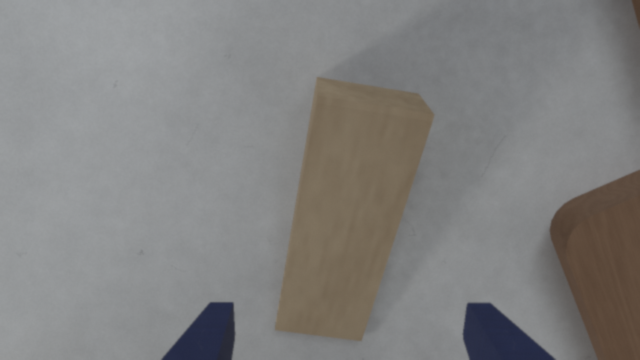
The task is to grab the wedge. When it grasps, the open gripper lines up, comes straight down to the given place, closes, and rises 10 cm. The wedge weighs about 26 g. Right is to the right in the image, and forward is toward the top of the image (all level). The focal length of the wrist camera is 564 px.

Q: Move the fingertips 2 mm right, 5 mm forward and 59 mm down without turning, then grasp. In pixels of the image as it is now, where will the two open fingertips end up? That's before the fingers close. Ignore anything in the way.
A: (262, 195) and (426, 196)

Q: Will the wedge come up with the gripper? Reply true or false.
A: true
